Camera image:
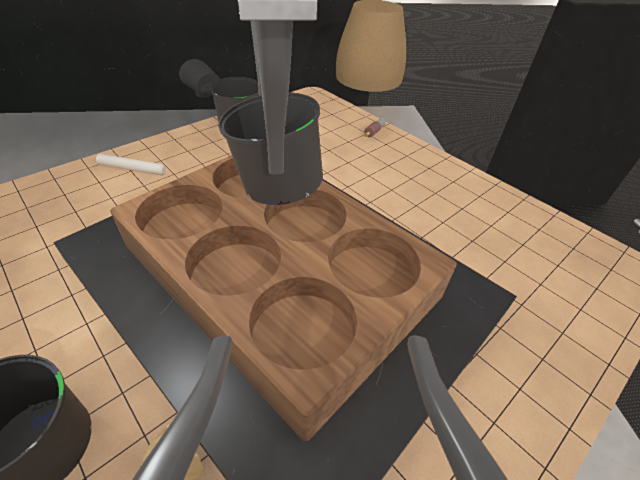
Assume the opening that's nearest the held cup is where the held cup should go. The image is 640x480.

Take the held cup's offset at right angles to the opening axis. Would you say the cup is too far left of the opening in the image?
Yes

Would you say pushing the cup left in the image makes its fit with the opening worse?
Yes

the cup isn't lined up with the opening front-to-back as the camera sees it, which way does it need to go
back, away from the camera

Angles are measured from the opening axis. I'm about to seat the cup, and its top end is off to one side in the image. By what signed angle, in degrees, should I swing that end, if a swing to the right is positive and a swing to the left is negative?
9.2°
